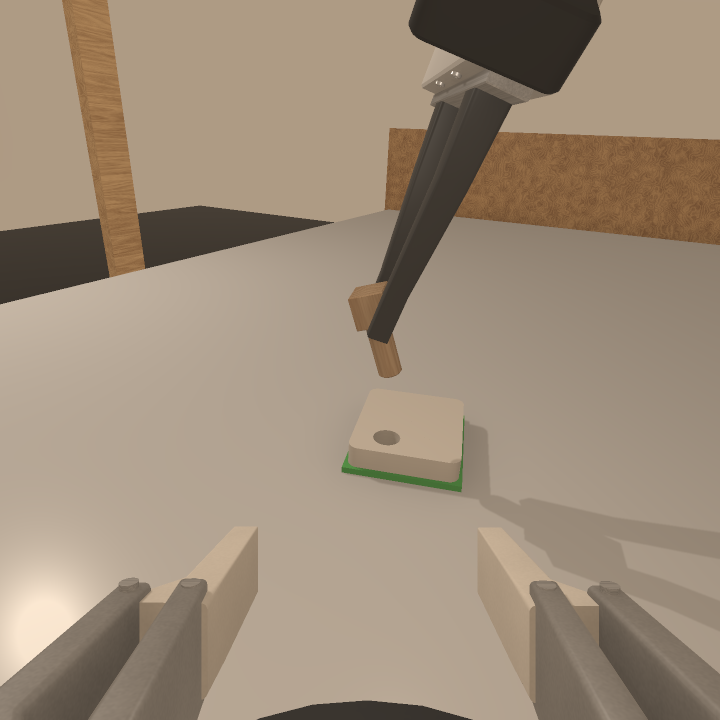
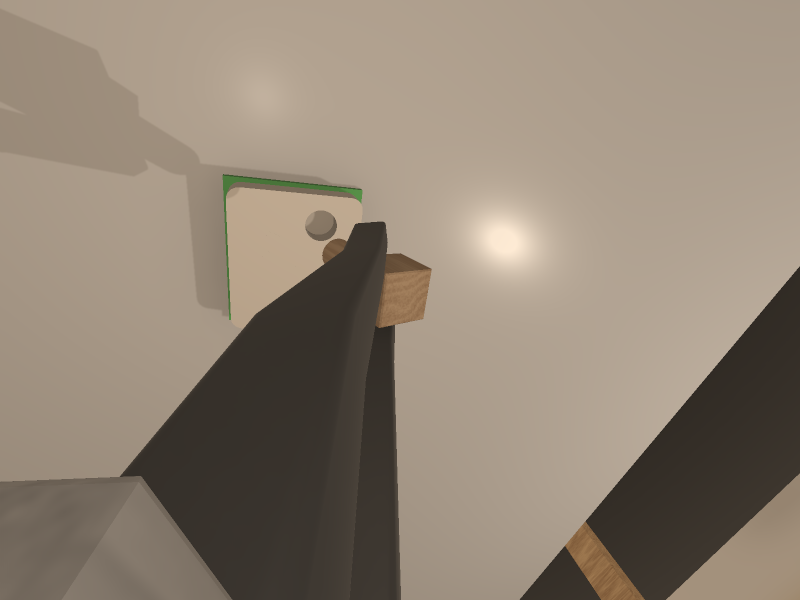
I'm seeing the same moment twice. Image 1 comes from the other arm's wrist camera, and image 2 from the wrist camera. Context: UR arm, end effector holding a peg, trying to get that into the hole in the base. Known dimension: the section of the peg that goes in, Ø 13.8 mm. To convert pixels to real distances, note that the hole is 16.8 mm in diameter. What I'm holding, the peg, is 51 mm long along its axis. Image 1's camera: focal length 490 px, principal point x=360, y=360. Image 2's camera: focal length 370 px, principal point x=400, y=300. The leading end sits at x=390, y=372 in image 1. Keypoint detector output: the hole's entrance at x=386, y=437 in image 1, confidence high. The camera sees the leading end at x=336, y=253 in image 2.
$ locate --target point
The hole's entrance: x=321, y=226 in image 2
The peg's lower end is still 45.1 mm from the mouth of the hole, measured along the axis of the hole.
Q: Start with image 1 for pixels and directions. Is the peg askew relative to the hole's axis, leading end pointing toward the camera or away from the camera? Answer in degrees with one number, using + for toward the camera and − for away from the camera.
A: -2

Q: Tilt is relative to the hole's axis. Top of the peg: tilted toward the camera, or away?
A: Toward

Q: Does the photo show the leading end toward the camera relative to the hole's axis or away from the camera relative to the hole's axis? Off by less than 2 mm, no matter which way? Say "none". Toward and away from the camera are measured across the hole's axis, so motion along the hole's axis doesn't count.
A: none

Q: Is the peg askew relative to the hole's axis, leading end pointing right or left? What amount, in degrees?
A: right, 17 degrees

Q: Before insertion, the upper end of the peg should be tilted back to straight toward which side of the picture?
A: Right
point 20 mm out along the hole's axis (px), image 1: x=388, y=409
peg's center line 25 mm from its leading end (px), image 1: x=380, y=333
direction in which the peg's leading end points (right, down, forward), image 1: [0.26, 0.88, 0.40]
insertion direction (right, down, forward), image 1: [-0.04, 0.91, 0.41]
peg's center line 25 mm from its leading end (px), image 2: x=365, y=272
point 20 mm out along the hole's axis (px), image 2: x=326, y=237
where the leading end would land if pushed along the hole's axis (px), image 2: x=322, y=223
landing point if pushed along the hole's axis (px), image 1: x=385, y=438
